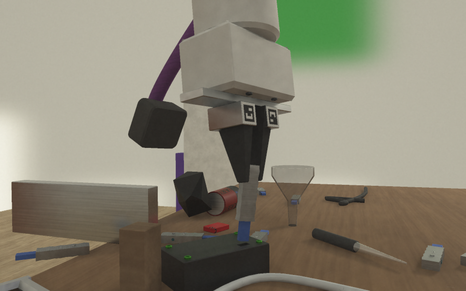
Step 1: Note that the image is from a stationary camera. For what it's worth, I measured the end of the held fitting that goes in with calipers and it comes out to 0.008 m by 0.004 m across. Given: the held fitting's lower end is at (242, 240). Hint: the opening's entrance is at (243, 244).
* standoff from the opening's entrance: 2.1 mm
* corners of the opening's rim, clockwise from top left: (236, 244), (246, 242), (250, 244), (240, 246)
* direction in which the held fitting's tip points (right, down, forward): [-0.10, 0.99, -0.04]

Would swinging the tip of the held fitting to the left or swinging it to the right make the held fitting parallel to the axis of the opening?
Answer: right

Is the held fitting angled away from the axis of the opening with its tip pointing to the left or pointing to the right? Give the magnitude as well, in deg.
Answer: 6.0 degrees left
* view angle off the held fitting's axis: 78.0 degrees
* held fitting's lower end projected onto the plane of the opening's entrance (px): (242, 243)
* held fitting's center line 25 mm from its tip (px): (246, 207)

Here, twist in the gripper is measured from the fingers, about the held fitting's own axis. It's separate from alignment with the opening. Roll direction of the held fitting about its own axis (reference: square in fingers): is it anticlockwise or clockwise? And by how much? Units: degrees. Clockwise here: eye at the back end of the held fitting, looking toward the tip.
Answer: Hard to tell from this view: probably between 46.0 degrees clockwise and 1.0 degrees clockwise. A closer look or another angle would help.

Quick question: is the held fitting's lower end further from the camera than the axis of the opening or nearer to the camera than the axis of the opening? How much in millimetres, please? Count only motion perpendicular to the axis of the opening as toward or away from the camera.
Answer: Unclear from this view: somewhere between 5.0 mm nearer and 6.0 mm further. I'd look again from closer, or from another side.

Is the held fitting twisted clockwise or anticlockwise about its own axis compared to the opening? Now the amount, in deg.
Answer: Unclear from this view: somewhere between 36.0 degrees clockwise and 8.0 degrees anticlockwise. A closer look or another angle would help.

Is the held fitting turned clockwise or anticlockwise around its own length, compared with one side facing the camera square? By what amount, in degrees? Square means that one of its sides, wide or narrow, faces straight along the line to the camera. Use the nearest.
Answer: Unclear from this view: probably between 15.0 degrees clockwise and 30.0 degrees anticlockwise. A closer look or another angle would help.

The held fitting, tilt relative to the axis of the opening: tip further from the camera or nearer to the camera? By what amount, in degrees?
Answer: 4.2 degrees nearer

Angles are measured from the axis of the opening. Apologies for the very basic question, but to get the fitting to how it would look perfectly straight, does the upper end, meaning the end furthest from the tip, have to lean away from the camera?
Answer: No
